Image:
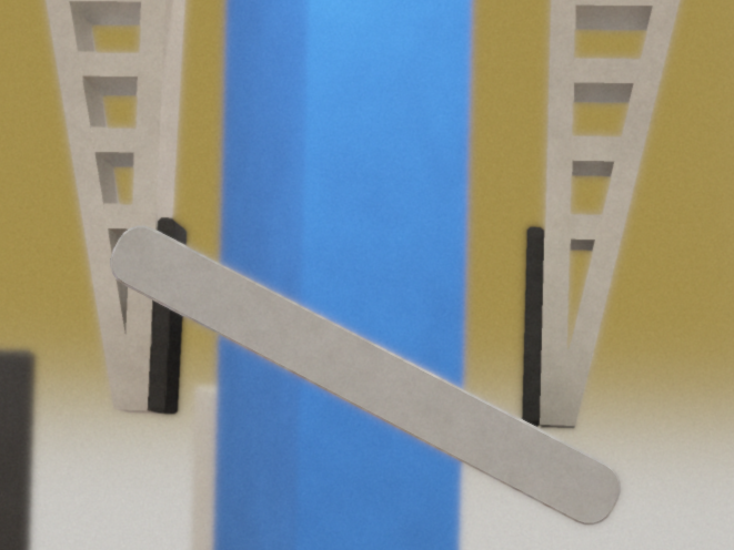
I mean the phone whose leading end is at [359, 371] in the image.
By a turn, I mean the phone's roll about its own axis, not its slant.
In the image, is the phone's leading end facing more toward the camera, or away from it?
toward

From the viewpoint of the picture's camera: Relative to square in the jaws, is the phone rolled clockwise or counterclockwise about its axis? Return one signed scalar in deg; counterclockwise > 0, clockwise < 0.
-26

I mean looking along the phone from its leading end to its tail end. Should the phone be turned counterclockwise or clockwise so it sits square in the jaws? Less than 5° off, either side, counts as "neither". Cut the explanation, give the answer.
counterclockwise
